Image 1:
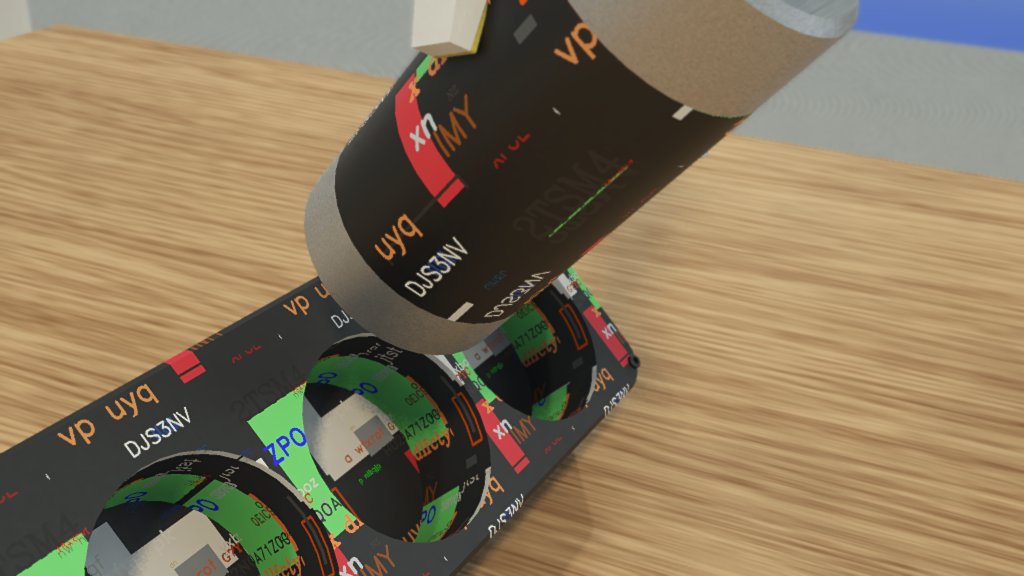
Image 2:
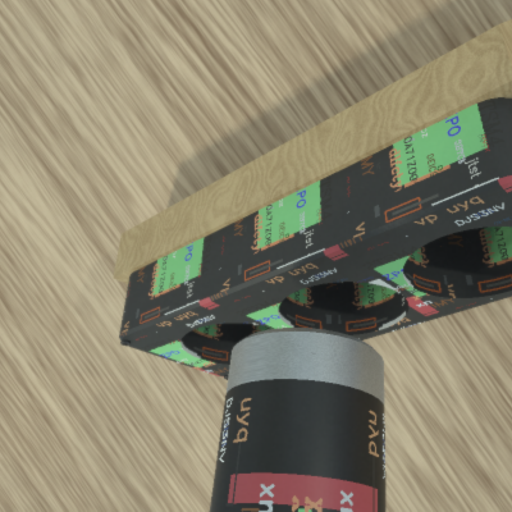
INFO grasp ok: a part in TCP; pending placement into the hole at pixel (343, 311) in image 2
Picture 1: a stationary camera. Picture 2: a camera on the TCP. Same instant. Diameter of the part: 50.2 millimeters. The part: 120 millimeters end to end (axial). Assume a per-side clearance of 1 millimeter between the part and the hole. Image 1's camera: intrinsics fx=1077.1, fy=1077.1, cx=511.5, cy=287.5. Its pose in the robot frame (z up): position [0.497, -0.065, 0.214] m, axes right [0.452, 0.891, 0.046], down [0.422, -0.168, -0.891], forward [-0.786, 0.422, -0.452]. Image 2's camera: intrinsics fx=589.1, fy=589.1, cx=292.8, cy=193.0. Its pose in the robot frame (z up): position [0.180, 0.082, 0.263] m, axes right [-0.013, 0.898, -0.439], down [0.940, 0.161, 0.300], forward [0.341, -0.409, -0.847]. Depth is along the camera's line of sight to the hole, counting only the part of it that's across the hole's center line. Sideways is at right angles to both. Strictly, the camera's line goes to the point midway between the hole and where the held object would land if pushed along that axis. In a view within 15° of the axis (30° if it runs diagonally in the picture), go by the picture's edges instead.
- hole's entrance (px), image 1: (401,433)
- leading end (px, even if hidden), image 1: (405,257)
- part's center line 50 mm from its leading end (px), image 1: (535,123)
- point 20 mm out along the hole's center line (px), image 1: (452,398)
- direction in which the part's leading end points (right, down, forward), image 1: [-0.56, 0.49, 0.67]
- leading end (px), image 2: (307,354)
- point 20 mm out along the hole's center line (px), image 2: (345,360)
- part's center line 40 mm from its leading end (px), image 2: (299,487)
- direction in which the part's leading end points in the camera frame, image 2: [0.08, -0.82, 0.57]
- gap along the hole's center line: 28 mm
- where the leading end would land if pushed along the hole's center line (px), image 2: (306,279)
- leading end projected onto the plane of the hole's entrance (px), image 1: (339,314)
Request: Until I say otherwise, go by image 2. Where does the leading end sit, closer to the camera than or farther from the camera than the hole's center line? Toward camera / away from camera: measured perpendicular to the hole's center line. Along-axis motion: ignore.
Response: closer
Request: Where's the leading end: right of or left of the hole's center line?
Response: left
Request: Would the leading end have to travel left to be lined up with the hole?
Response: no
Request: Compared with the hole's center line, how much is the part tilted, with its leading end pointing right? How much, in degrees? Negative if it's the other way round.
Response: 4
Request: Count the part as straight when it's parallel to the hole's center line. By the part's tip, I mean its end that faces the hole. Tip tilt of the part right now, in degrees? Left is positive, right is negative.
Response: -4°
